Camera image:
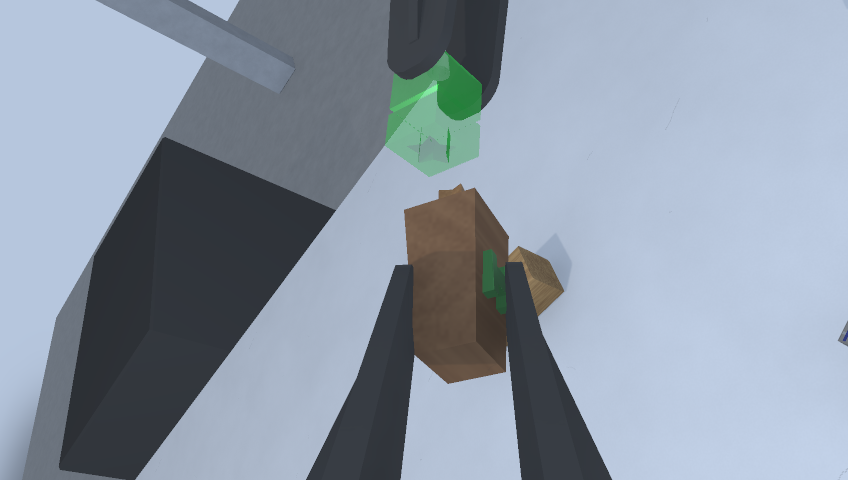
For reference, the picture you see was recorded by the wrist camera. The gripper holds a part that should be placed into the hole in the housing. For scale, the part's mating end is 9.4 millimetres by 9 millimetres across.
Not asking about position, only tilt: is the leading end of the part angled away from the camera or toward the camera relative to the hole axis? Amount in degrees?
Away, 7 degrees
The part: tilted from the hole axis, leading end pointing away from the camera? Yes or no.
Yes
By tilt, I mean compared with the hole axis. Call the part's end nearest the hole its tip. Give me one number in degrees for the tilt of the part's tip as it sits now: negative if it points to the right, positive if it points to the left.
+4°
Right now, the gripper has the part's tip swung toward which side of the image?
Left
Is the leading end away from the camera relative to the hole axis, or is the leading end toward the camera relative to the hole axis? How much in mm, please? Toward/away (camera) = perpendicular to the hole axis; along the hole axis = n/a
Away, 6 mm
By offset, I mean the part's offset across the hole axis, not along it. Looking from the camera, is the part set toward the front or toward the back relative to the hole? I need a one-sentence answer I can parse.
It is set toward the back.
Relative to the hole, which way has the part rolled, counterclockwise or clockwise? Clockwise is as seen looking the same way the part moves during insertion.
Clockwise
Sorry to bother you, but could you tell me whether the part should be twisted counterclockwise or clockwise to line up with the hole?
Counterclockwise
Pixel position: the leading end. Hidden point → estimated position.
(457,195)
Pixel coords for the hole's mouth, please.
(432,151)
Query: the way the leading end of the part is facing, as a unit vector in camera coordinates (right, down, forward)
[0.00, -0.81, 0.59]
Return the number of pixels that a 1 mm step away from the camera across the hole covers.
2.5
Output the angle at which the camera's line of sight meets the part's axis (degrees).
51 degrees
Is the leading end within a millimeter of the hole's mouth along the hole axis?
No
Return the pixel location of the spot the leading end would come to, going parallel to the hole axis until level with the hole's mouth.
(458,166)
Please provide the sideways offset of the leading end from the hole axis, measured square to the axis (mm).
9 mm
